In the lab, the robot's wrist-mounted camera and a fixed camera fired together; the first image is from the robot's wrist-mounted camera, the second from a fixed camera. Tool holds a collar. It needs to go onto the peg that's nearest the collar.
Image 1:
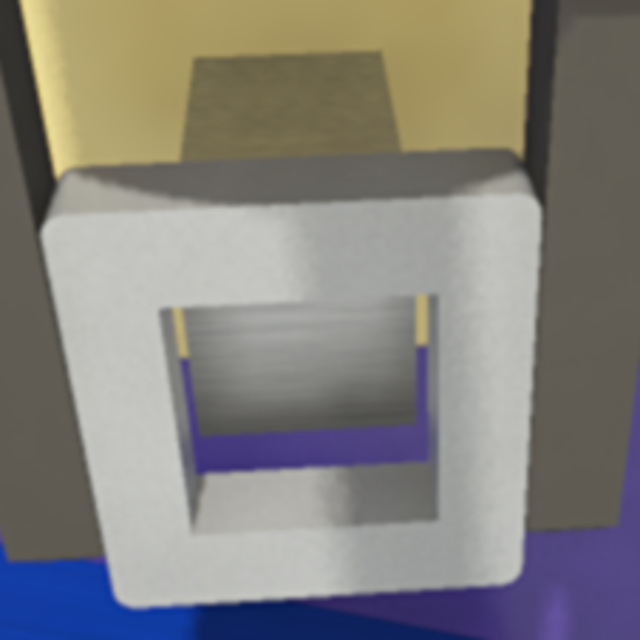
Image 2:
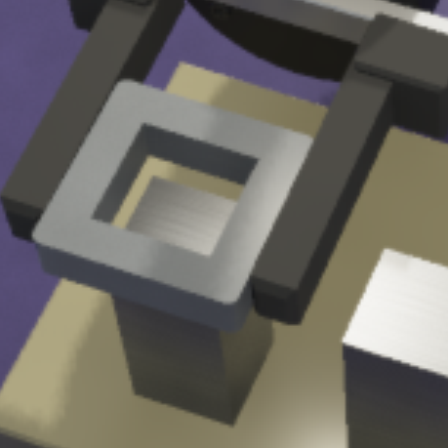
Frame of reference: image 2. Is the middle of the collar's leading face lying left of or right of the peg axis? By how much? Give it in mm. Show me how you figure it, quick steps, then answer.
Leading end at (180, 220), peg at (183, 237)
Gap along the axis ≈ 6.3 mm
Pushed straight on, it lands at (183, 238)
Its miss has a component of 0.4 px right
Scale that way ≈ 4.97 px/mm
Offset = 0.4 / 4.97 = 0.1 mm
So: 0.1 mm right
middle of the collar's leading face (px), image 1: (305, 364)
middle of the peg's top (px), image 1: (301, 332)
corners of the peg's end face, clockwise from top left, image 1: (170, 227), (415, 215), (416, 424), (199, 436)
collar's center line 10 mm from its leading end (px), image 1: (308, 417)
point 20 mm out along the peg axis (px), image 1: (305, 436)
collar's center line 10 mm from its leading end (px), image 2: (176, 190)
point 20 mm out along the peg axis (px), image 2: (173, 177)
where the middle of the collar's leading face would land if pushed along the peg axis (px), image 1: (304, 334)
